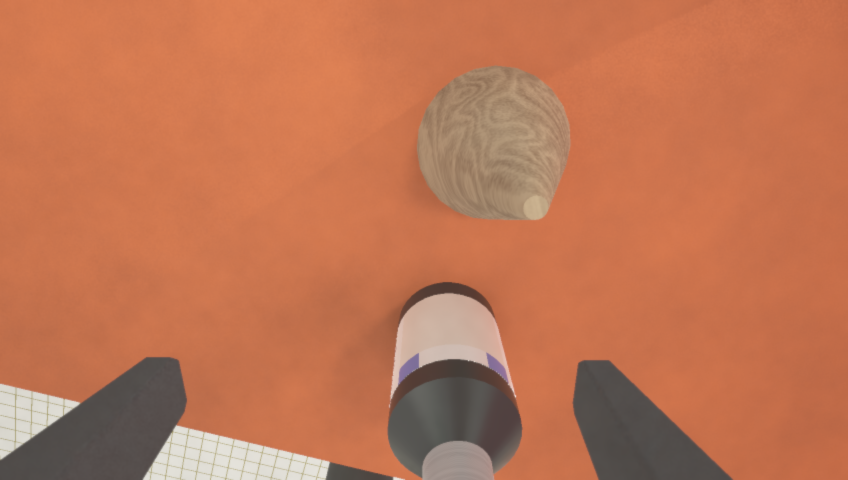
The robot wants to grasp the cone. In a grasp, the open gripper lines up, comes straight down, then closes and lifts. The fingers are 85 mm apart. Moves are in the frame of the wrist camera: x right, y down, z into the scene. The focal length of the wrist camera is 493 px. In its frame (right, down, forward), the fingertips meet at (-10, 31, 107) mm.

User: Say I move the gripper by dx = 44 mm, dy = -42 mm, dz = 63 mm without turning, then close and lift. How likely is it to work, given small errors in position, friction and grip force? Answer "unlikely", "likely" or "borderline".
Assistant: likely
